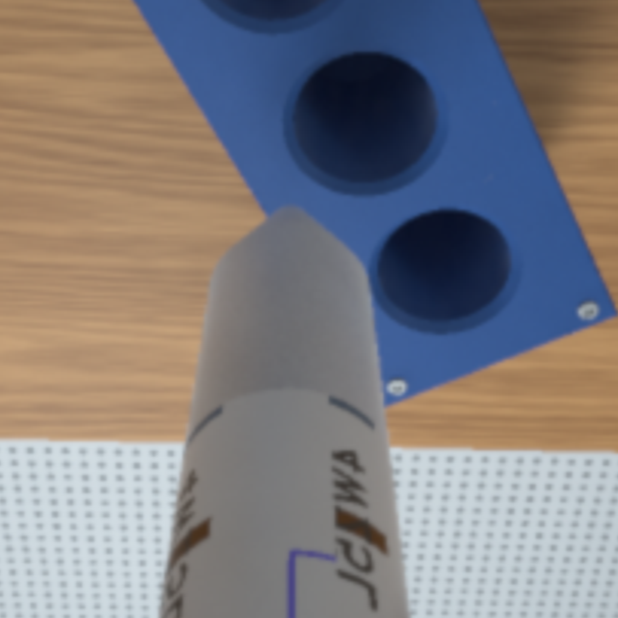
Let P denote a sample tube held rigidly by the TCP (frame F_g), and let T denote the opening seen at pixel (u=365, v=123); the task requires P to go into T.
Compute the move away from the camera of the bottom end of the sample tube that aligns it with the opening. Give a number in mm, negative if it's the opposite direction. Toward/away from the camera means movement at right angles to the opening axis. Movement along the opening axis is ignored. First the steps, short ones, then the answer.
Tip at (290, 220), opening at (365, 123)
Gap along the axis ≈ 9.6 mm
Pushed straight in, it lands at (290, 195)
Its miss has a component of 66.9 px further from the camera
Scale that way ≈ 4.54 px/mm
Offset = 66.9 / 4.54 = 14.7 mm
Final answer: -14.7

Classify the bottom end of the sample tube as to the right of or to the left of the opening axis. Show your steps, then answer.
Tip at (290, 220), opening at (365, 123)
Gap along the axis ≈ 9.6 mm
Pushed straight in, it lands at (290, 195)
Its miss has a component of 79.7 px to the left
Scale that way ≈ 5.11 px/mm
Offset = 79.7 / 5.11 = 15.6 mm
Final answer: left

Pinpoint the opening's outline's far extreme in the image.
(368, 187)

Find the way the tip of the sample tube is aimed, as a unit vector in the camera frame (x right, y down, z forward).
[-0.01, -0.42, 0.91]

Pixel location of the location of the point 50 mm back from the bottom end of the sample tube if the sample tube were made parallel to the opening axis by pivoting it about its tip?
(287, 406)
